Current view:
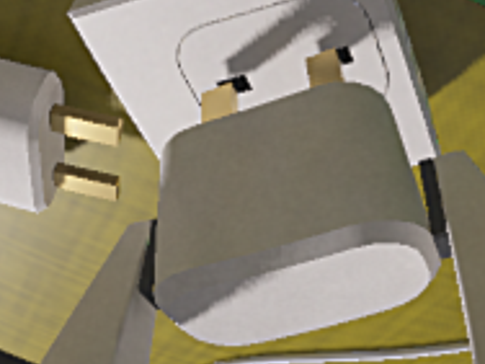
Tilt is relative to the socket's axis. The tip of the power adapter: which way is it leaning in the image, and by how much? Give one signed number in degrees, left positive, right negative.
7°
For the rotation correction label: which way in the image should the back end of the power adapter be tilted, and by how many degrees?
Left, 7°
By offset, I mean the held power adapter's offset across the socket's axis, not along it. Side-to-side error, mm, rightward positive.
-2.7 mm
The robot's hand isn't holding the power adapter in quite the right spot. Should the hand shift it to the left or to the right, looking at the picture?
It should shift it to the right.
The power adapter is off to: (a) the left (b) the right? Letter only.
a
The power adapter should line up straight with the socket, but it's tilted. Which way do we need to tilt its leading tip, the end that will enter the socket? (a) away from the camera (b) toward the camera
a
